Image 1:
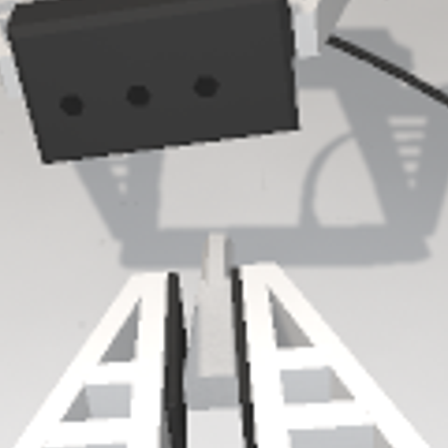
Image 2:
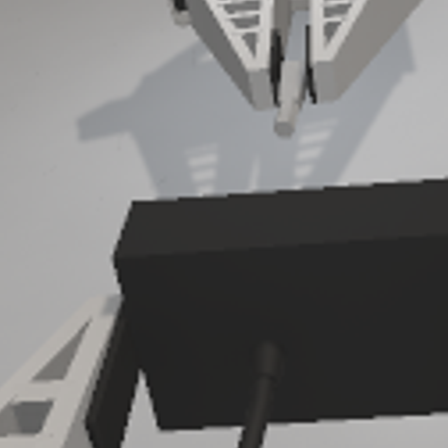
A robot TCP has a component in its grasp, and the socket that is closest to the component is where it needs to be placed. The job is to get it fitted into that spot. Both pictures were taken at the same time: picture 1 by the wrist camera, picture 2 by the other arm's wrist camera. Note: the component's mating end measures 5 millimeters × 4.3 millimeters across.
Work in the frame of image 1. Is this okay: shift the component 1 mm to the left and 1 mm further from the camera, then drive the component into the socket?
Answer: No. That move goes the wrong way. Swing the component's back end 3.7° to the right, pivoting on its leading end. Roll it 2.9° anticlockwise, as seen from its back end. Shift the component 1 mm to the left and 1 mm nearer to the camera. Then slide it straight in.
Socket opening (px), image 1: (206, 86)
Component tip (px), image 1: (218, 243)
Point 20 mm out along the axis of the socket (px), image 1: (208, 132)
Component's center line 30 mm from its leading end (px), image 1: (211, 385)
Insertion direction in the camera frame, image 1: [0.00, -0.50, 0.87]
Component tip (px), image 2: (284, 129)
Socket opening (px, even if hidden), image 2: (273, 284)
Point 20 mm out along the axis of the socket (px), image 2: (279, 215)
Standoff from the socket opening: 55 mm
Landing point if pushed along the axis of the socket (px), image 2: (270, 288)
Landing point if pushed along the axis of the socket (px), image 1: (209, 89)
